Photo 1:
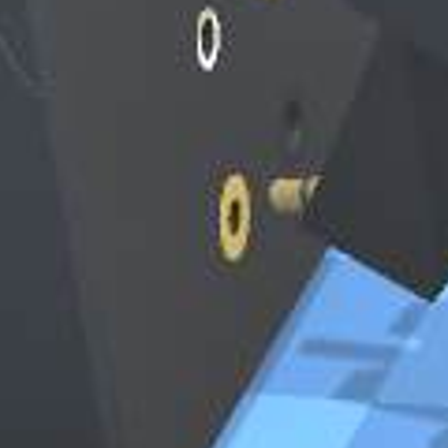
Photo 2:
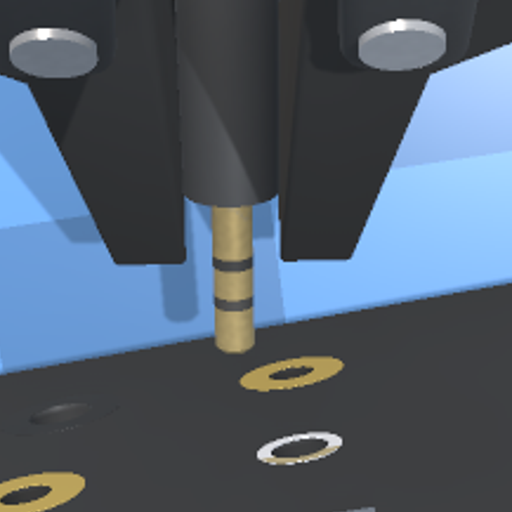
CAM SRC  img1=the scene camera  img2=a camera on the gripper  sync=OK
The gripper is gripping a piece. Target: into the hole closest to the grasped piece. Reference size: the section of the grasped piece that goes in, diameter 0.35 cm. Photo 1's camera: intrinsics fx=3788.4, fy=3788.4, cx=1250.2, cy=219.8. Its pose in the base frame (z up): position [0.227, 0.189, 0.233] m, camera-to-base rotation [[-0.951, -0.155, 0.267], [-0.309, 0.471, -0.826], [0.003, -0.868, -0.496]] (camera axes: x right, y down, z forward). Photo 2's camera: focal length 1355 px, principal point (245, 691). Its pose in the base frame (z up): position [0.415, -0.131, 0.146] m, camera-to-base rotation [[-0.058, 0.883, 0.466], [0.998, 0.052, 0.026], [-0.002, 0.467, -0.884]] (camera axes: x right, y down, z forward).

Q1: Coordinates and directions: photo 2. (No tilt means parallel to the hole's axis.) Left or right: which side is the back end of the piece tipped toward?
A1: Right
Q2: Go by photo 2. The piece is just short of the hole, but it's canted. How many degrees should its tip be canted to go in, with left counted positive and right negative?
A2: -8.6°
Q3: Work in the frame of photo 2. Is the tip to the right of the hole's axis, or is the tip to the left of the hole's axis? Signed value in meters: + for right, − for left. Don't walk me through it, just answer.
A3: -0.0046
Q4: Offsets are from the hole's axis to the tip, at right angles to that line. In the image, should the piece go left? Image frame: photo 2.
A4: No
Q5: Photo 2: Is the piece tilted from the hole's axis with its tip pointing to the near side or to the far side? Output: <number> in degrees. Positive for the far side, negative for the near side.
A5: 10.6
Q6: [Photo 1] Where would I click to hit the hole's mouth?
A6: (234, 217)
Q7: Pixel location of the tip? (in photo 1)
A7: (274, 195)
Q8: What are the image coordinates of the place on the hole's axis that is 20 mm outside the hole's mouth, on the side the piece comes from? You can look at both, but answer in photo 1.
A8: (410, 224)
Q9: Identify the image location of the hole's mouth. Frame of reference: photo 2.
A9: (291, 373)
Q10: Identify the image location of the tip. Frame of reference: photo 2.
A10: (235, 348)
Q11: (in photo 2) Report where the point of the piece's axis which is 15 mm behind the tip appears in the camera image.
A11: (231, 179)
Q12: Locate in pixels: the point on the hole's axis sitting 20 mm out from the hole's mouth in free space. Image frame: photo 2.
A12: (253, 141)
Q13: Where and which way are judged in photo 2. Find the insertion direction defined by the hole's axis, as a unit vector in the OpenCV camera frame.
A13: [0.18, 0.87, 0.46]
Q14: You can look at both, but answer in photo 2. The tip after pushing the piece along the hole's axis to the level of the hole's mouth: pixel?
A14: (241, 383)
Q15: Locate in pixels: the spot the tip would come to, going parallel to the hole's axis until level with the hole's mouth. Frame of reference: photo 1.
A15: (247, 194)
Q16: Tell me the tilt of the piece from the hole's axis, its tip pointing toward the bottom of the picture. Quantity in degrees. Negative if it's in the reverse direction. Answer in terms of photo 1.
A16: 4.3
